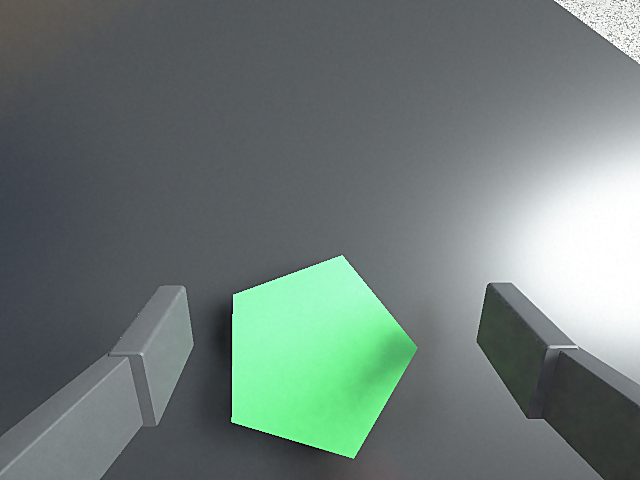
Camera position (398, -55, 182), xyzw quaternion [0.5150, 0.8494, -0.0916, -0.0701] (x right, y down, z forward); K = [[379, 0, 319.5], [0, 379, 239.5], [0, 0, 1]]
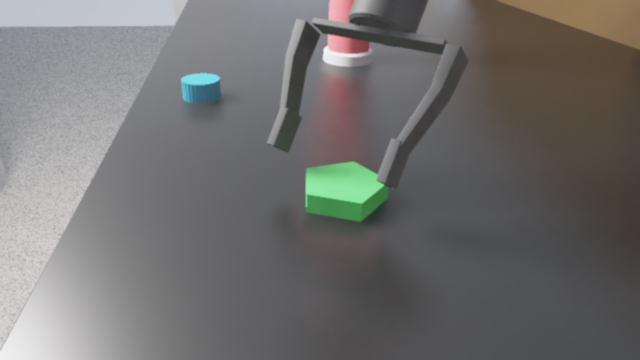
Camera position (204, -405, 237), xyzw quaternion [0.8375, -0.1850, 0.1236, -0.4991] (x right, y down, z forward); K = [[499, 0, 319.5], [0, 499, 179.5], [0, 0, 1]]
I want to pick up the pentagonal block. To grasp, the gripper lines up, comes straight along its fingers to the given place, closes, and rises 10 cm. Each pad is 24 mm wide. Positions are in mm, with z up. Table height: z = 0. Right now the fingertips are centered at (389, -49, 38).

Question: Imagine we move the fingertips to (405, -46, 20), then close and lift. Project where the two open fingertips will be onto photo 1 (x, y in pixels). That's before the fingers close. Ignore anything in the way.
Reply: (188, 357) and (453, 354)

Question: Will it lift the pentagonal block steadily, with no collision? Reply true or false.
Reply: false
